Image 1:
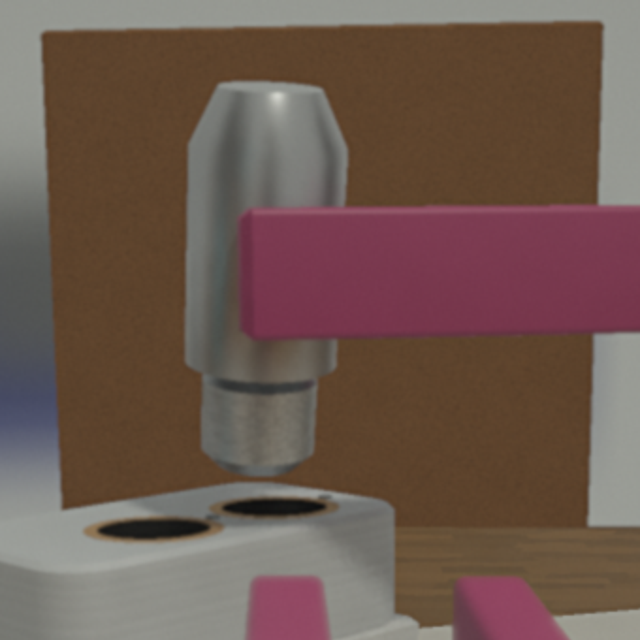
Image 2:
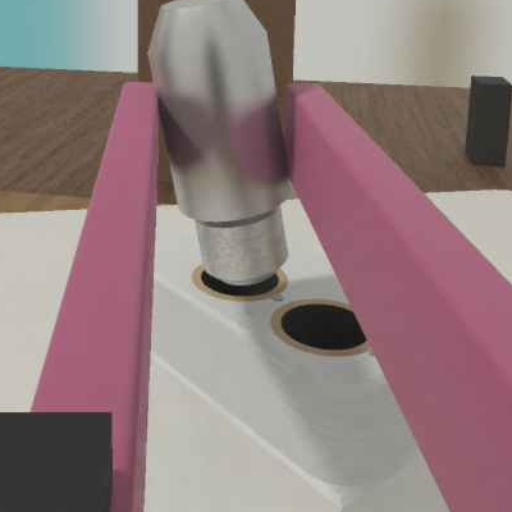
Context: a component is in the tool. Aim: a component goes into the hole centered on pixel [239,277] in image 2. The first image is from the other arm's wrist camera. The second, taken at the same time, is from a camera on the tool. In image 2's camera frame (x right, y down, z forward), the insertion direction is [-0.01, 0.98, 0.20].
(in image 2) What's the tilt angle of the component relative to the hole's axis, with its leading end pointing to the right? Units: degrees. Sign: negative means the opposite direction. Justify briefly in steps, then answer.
Leading end at [247, 269]
30 mm back along its center line: [218, 107]
If it were straight, that would be at [252, 103]
The difference has a component of 33.5 px to the left
At about 6.0 px/mm, that's 33.5 / 6.0 = 5.6 mm
Its upper end leans asin(5.6 / 30) = 11° that way, so its leading end points to the right
Final answer: 11

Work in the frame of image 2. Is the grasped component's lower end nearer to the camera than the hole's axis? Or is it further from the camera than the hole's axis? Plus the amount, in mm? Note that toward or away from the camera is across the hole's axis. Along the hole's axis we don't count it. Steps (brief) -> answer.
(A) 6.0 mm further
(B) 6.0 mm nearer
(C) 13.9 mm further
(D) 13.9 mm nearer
Image 2: leading end at [247, 269], hole at [239, 277]
Image 1: leading end at [256, 463], hole at [154, 529]
Let g be the gap along the axis, d the offset away from image 2's camera, and s the offset to the right in image 2
s ≈ 1.4 mm
In image 2 it looks 1.4 mm out along the axis: 0.9 g + 0.44 d = 1.4
In image 1 it looks 14.0 mm across the axis (right is positive): -1.0 d + 0.06 s = 14.0
Solving: g = 8.4 mm, d = -13.9 mm
Final answer: D

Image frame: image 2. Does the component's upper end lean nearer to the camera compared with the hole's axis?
Yes

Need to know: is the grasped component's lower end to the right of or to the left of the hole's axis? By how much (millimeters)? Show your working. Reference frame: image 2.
Leading end at [247, 269], hole at [239, 277]
Gap along the axis ≈ 8.5 mm
Pushed straight in, it lands at [246, 314]
Its miss has a component of 7.6 px to the right
Scale that way ≈ 5.37 px/mm
Offset = 7.6 / 5.37 = 1.4 mm
Final answer: 1.4 mm right
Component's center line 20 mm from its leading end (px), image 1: [262, 316]
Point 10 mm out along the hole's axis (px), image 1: [151, 454]
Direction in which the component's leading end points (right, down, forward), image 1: [-0.05, 0.92, 0.39]
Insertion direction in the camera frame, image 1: [0.01, 0.98, 0.21]
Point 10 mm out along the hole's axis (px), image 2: [240, 229]
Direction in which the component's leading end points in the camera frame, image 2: [0.18, 0.96, 0.22]
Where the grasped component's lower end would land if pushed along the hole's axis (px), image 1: [257, 525]
